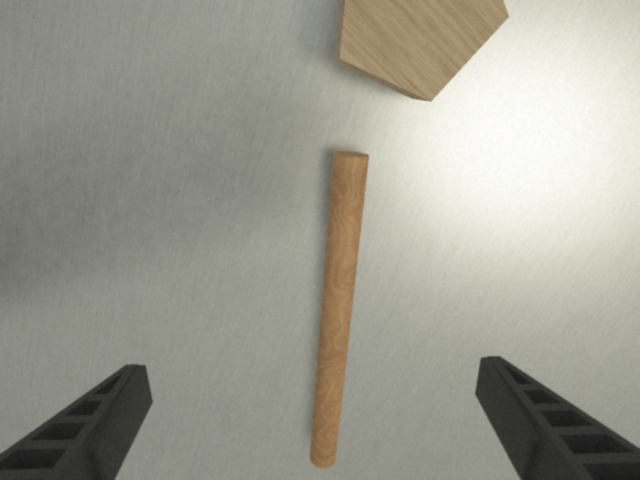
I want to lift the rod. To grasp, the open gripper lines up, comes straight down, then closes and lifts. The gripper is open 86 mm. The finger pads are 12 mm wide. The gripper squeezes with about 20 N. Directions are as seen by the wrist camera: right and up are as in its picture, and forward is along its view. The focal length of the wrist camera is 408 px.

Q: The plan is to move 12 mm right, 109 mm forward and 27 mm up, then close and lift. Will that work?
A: No
